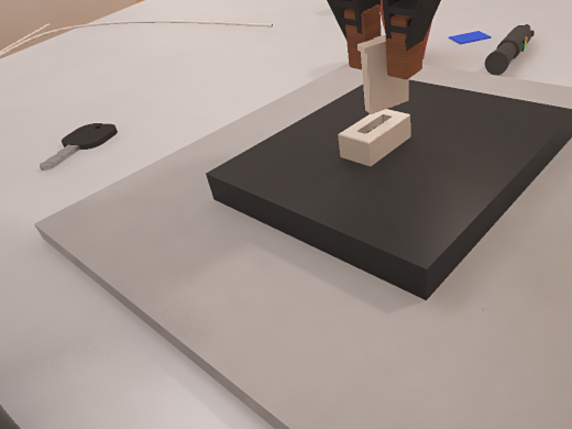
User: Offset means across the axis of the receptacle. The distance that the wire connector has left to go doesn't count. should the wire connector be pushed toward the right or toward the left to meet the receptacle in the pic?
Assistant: toward the left

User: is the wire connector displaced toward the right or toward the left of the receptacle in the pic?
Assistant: toward the right

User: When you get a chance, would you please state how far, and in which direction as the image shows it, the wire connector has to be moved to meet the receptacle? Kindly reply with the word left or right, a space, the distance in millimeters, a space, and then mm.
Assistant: left 5 mm

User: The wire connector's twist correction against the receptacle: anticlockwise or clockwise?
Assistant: The twist correction is anticlockwise.

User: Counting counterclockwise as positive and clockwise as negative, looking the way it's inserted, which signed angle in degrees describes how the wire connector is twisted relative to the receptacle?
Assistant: -23°

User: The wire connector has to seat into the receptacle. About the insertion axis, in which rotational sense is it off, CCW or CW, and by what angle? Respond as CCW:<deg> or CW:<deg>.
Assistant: CW:23

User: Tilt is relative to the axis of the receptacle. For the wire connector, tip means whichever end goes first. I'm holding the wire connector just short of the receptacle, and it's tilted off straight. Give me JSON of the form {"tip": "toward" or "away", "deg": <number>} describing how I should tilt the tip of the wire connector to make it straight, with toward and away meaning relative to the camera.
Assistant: {"tip": "toward", "deg": 4}

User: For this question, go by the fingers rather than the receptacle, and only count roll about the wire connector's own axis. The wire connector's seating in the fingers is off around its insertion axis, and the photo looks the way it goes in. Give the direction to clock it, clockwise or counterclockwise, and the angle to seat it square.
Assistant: counterclockwise, 23°
